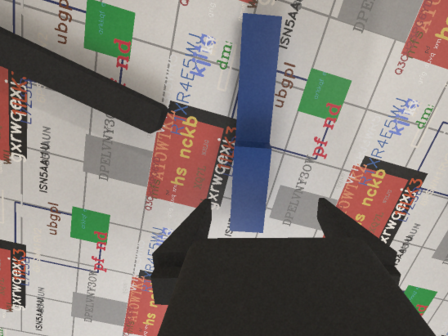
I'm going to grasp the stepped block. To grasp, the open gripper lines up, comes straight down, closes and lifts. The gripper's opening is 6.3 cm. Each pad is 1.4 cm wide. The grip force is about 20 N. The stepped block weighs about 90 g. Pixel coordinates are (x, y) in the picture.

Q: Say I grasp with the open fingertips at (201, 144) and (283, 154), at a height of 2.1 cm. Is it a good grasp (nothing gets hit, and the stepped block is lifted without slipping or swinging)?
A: Yes
